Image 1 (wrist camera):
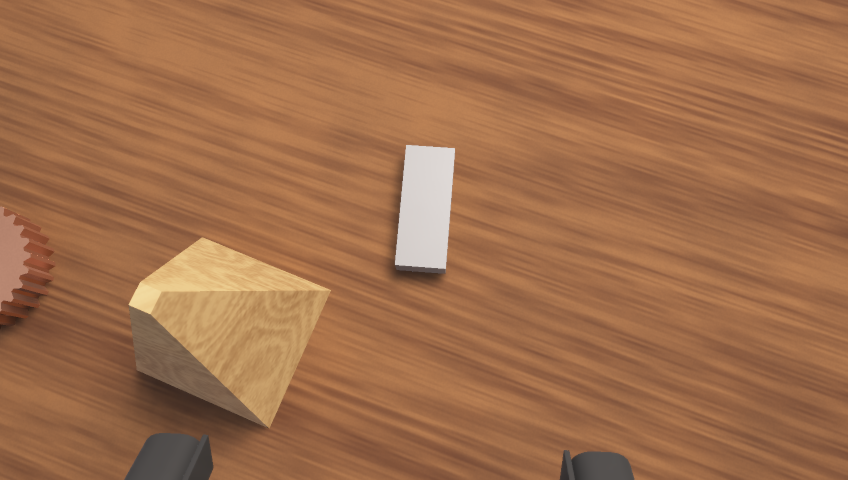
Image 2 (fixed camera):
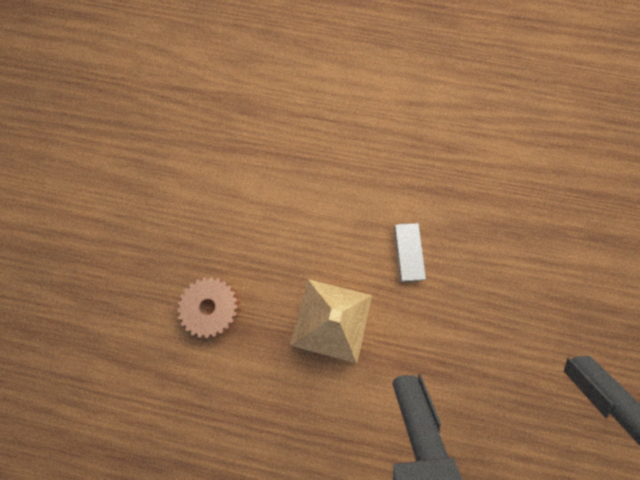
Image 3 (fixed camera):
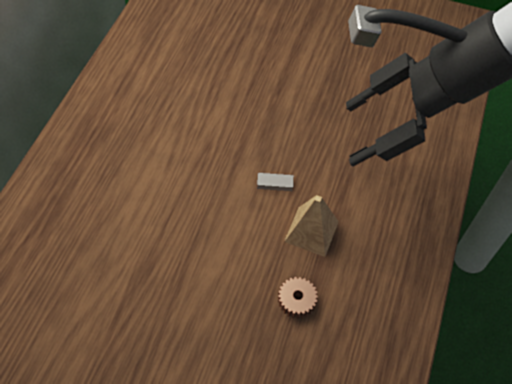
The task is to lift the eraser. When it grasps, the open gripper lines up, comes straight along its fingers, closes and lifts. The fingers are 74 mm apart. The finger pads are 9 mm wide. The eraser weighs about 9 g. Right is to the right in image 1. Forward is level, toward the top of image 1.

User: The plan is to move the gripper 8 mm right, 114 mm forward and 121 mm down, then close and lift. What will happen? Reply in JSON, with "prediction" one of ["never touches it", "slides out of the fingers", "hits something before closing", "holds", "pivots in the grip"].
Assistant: {"prediction": "holds"}
